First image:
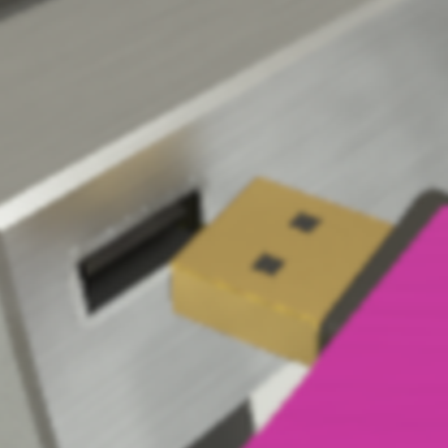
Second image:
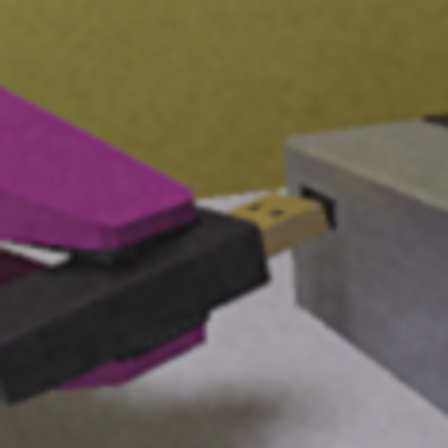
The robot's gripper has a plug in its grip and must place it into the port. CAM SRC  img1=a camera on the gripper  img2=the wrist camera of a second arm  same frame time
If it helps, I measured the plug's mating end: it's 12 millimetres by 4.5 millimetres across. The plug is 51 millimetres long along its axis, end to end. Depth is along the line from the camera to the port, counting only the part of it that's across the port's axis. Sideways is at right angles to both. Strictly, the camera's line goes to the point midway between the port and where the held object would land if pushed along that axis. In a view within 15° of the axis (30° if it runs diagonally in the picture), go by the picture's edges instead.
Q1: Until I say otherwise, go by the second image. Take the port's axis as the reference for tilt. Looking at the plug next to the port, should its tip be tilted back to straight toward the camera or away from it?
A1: Its tip should be tilted back toward the camera.
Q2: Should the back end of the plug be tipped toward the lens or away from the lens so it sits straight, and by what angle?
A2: Away from the lens, 9.5°
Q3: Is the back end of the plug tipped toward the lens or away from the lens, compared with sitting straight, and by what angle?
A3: Toward the lens, 9.5°
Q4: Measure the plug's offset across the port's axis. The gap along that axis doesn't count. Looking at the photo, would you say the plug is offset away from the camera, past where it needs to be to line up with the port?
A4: No
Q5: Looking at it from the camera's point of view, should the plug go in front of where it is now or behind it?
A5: behind
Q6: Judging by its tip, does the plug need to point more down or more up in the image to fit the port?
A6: down
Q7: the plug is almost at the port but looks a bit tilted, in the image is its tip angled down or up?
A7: its tip is angled up.
